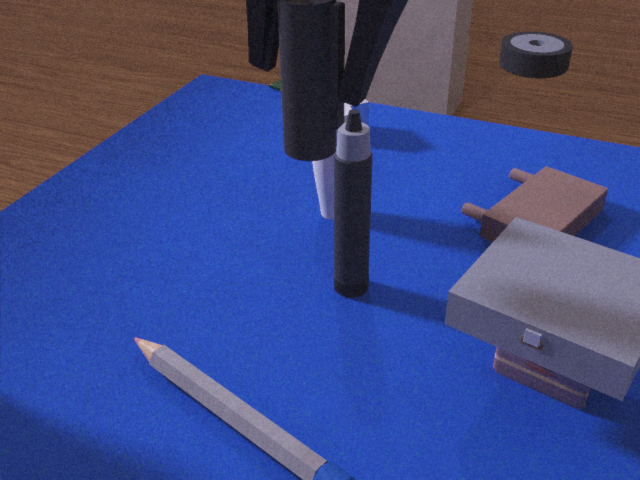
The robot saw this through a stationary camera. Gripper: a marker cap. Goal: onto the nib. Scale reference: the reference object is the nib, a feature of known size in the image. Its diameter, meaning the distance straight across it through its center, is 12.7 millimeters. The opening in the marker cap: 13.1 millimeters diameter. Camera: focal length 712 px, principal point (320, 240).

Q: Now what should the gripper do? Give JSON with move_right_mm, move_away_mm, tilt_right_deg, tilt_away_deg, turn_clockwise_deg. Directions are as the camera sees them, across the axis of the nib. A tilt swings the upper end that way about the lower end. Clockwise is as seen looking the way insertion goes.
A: {"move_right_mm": 14.8, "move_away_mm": 29.7, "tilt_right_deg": 0, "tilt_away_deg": -2, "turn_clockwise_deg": 0}

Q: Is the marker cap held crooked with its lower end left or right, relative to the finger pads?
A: right
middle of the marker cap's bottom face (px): (310, 149)
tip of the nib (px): (354, 111)
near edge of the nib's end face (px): (354, 113)
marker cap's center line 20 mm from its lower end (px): (308, 90)
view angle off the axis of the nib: 65°
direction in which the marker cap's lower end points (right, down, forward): [0.01, 0.83, 0.55]
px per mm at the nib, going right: 2.8
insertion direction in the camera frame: [0.01, 0.82, 0.58]
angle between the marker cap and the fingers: 13°

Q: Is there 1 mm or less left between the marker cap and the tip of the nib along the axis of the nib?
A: yes
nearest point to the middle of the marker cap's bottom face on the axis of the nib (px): (354, 109)
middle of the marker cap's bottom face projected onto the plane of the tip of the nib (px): (310, 151)
